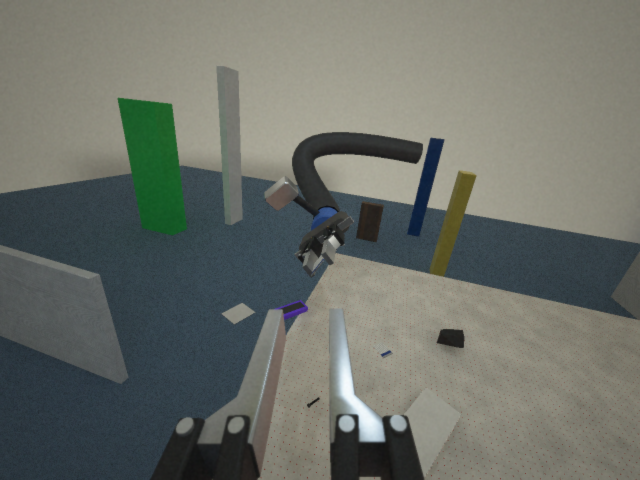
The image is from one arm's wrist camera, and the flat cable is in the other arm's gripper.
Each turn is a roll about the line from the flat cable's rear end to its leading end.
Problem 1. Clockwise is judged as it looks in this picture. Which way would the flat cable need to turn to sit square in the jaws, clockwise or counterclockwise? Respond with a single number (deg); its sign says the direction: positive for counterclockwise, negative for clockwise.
-18
